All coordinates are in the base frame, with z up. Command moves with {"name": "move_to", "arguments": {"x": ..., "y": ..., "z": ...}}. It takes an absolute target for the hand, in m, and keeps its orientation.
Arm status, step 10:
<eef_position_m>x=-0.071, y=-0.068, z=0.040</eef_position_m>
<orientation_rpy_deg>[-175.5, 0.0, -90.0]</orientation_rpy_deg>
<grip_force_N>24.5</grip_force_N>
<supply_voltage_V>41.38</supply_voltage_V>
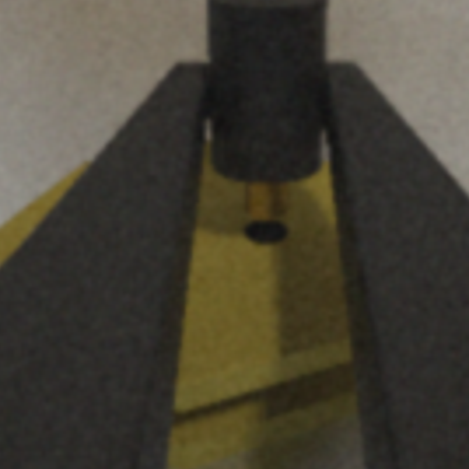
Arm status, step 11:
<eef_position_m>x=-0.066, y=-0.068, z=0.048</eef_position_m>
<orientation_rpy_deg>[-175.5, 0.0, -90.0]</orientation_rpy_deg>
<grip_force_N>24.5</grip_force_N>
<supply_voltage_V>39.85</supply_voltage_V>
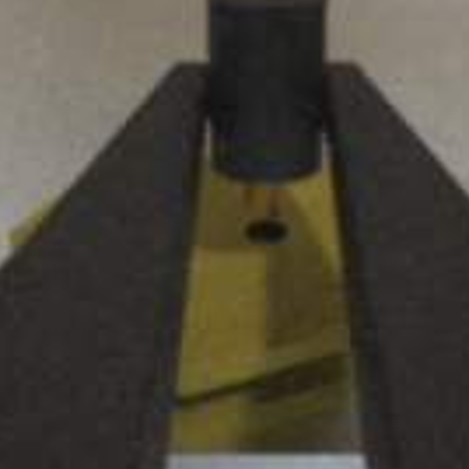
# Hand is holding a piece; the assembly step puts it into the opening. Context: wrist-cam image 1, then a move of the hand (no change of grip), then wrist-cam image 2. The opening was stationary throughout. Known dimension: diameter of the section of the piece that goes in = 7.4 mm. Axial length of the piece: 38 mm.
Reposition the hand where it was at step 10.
{"name": "move_to", "arguments": {"x": -0.071, "y": -0.068, "z": 0.040}}
